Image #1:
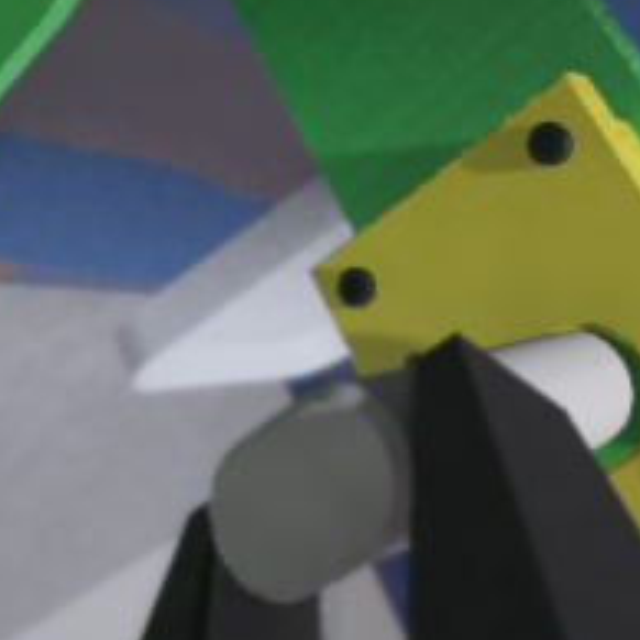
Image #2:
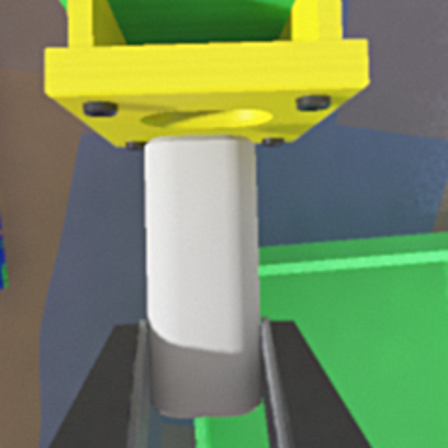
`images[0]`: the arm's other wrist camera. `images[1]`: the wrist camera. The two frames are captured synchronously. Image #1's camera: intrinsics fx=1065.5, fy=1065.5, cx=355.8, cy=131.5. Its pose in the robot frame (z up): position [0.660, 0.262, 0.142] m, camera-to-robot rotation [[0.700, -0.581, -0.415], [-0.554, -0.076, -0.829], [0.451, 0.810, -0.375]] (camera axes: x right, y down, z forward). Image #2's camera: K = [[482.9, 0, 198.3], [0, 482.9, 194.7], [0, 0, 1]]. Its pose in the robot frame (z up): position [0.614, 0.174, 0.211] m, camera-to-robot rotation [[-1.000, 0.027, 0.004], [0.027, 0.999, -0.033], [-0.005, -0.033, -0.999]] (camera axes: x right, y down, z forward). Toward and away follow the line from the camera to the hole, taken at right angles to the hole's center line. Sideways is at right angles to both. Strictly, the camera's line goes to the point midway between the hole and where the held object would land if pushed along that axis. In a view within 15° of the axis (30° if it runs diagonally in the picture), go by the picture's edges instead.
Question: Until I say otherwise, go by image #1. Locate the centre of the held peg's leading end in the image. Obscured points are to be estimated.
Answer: (552, 403)
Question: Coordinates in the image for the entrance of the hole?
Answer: (561, 412)
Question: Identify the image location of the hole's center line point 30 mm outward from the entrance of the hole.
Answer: (409, 467)
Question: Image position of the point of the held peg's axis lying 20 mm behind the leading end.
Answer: (457, 438)
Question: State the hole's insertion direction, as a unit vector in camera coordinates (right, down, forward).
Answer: [0.55, 0.08, 0.83]
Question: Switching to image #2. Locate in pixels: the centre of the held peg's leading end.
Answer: (200, 140)
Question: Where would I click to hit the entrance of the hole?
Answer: (205, 119)
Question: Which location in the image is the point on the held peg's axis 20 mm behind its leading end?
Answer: (203, 263)
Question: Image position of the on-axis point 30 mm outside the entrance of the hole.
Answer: (211, 307)
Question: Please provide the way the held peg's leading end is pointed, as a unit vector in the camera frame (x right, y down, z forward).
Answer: [-0.02, -1.00, 0.04]
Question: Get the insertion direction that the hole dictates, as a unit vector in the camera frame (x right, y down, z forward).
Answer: [-0.03, -1.00, 0.03]
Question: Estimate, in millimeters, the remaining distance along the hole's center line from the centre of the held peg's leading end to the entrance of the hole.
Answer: 3.1 mm
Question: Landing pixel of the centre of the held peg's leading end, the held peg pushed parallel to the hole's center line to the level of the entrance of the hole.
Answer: (199, 121)
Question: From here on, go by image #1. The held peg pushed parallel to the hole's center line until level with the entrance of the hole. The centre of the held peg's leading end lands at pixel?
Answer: (564, 399)
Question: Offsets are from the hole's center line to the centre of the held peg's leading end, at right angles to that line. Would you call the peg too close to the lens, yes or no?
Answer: Yes
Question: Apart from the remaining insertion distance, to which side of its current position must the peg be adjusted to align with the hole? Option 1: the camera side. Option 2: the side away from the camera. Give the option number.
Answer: 2
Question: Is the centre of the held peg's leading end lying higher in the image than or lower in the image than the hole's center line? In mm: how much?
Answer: Higher, 1.1 mm
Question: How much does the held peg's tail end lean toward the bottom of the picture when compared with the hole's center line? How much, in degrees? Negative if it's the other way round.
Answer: 1
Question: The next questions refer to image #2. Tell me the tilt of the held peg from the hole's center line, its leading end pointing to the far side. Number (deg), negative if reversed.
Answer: 1
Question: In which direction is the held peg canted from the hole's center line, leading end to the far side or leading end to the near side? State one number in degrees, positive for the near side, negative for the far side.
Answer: -1
